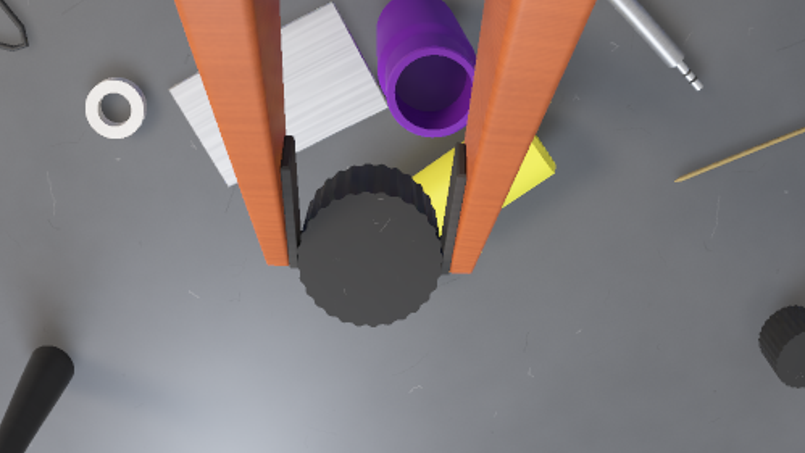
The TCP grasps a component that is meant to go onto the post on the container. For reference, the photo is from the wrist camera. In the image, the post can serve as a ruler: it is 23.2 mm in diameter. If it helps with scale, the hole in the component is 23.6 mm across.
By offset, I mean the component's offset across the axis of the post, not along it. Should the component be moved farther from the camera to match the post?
No
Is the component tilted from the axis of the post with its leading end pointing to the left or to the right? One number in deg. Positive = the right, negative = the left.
0
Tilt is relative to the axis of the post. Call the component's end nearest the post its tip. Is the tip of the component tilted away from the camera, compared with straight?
Yes
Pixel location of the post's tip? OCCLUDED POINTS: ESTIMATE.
(434, 92)
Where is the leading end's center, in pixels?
(371, 226)
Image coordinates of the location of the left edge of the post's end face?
(388, 97)
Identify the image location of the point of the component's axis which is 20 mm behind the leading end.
(369, 261)
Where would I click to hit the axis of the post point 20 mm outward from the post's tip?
(440, 115)
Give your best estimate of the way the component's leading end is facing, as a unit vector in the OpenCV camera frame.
[0.00, -0.50, 0.87]
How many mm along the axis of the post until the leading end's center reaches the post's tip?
Can't tell exactly when looking along the axis: probably 27 to 49 mm. A look from the side would settle it.
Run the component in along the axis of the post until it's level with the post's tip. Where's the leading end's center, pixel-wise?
(371, 178)
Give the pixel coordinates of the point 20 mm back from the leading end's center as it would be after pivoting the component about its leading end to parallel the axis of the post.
(371, 267)
